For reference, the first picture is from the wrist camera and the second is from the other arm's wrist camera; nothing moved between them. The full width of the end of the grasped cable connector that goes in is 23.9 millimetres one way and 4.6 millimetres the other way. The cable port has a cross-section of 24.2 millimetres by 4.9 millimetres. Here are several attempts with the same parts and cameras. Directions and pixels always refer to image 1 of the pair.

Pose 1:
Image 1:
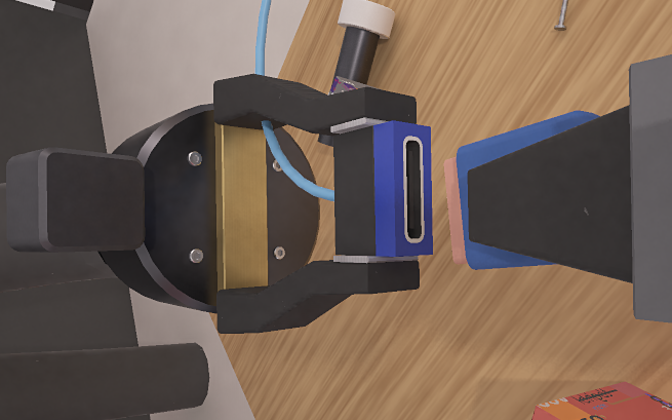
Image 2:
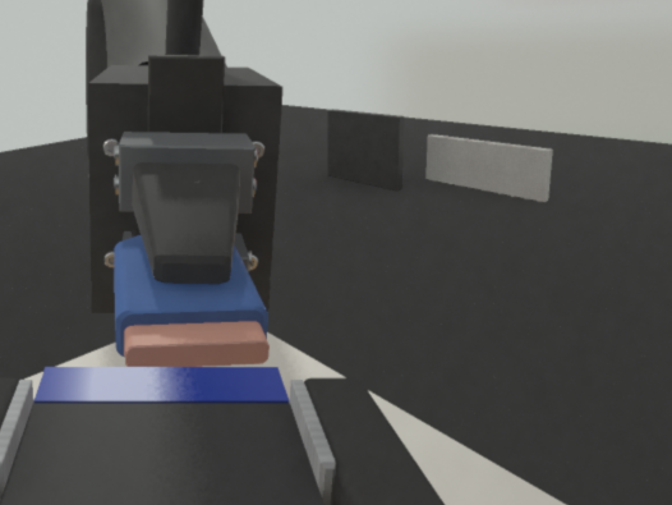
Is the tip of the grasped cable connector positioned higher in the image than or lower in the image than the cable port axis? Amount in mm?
6 mm lower
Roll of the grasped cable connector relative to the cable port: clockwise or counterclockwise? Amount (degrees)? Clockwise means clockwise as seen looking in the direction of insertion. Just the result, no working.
1° counterclockwise
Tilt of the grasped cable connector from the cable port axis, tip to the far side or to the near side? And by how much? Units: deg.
3° to the far side
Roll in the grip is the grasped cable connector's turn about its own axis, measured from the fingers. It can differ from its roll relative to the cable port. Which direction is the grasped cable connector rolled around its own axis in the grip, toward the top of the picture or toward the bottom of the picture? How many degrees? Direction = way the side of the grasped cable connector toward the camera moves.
0°
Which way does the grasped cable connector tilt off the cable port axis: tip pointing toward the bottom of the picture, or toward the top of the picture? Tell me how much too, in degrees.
5° down
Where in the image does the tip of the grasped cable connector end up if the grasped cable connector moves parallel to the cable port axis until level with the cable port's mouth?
(414, 214)
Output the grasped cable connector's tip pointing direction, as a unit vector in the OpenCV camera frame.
[-0.59, 0.11, 0.80]

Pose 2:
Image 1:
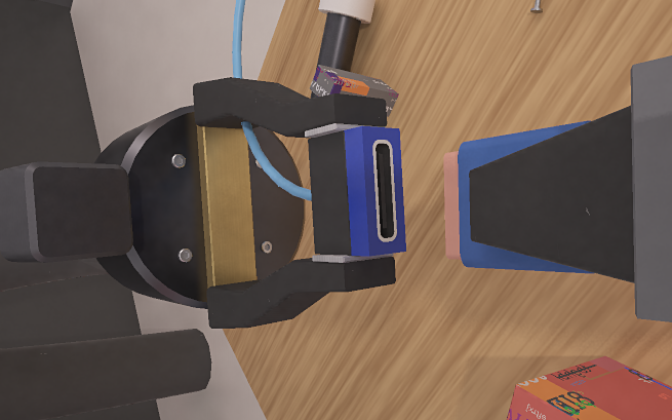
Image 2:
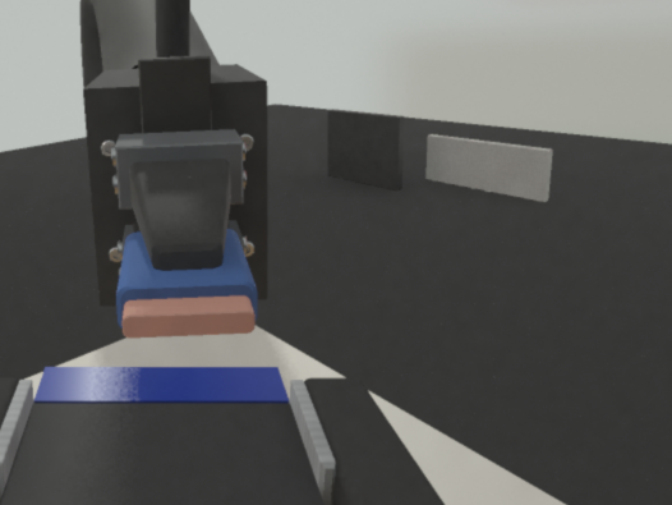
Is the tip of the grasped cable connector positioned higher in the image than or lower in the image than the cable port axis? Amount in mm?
5 mm lower
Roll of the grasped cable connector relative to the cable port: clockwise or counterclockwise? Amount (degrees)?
3° clockwise
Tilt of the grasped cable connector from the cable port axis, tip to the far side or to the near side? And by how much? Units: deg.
0°
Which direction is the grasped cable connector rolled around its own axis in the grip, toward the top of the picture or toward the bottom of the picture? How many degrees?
0°
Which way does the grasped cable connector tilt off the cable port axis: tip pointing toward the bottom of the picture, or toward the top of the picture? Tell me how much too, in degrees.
0°
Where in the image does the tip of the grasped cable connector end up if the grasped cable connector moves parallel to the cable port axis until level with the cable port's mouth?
(385, 209)
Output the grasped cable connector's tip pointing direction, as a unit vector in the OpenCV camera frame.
[-0.64, 0.01, 0.77]
